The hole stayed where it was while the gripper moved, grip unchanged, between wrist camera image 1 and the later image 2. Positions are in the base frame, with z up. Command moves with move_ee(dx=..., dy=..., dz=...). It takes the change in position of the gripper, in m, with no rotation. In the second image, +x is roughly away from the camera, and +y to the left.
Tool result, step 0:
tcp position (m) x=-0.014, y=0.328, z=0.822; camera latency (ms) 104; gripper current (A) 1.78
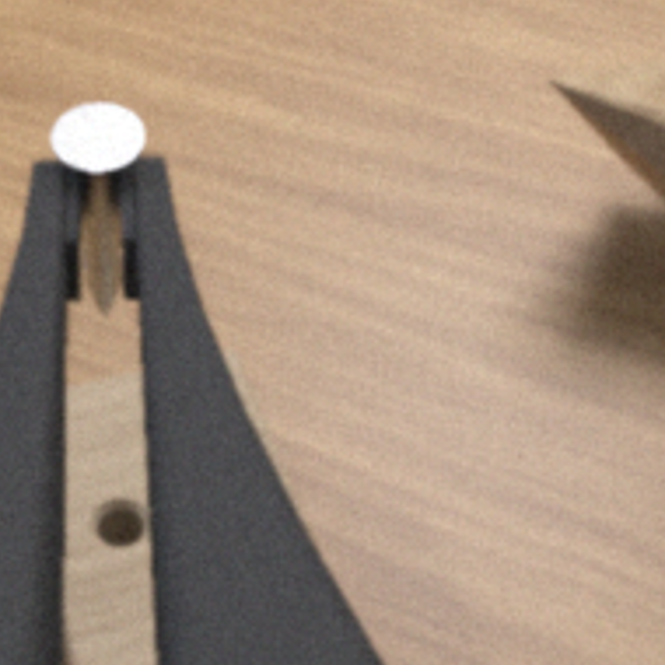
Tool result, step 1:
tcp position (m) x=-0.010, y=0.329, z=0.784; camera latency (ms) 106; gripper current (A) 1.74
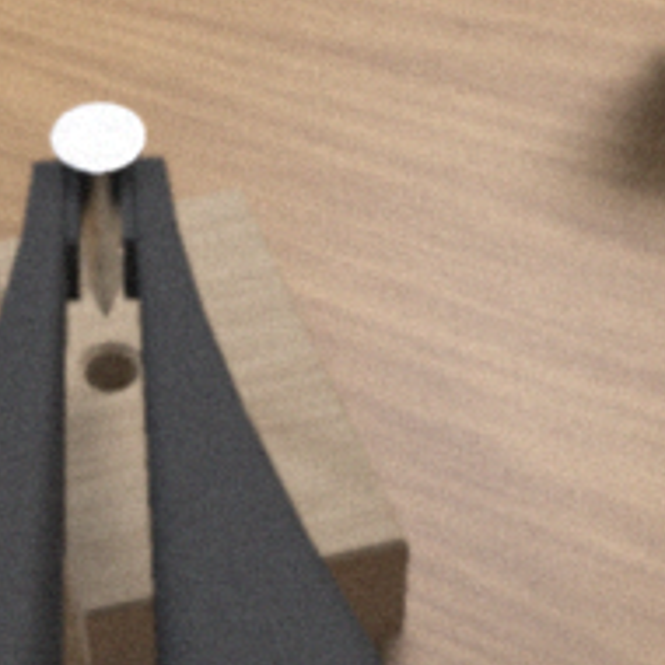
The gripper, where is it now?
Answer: x=-0.010, y=0.329, z=0.784
